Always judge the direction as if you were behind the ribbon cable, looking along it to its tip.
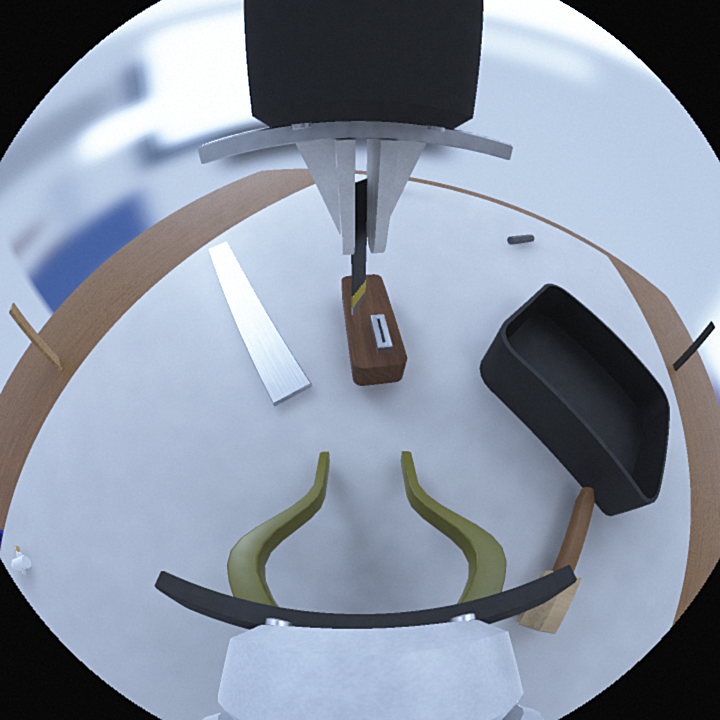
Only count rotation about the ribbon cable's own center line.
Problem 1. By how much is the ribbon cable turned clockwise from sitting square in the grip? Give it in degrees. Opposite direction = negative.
31
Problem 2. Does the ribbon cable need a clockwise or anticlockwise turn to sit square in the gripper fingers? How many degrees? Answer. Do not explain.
anticlockwise, 31 degrees
